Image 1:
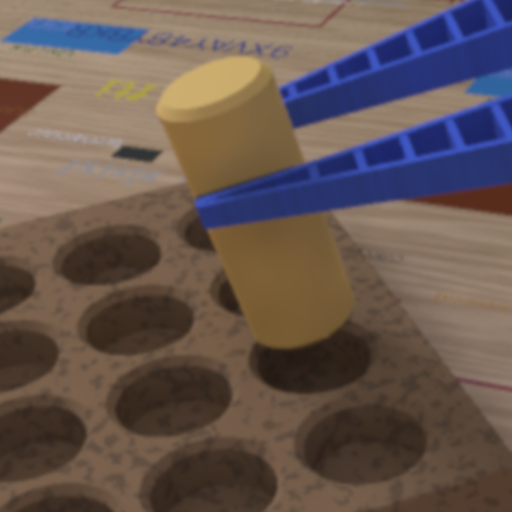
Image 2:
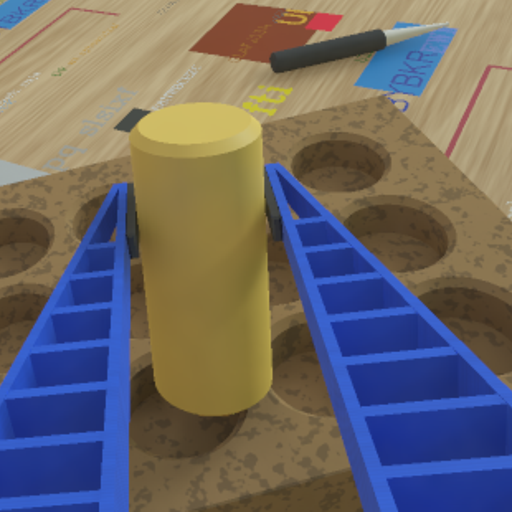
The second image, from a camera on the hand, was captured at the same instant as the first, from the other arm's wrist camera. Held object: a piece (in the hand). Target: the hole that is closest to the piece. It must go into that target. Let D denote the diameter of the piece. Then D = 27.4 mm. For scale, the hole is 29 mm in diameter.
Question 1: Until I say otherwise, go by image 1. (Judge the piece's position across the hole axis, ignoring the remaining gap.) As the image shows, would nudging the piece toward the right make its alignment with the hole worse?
No
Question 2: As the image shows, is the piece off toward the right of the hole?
No
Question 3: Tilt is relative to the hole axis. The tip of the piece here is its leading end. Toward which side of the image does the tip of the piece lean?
Right
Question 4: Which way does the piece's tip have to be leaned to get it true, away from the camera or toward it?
Away
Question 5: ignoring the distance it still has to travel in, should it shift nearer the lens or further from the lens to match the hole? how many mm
nearer the lens, 8.6 mm
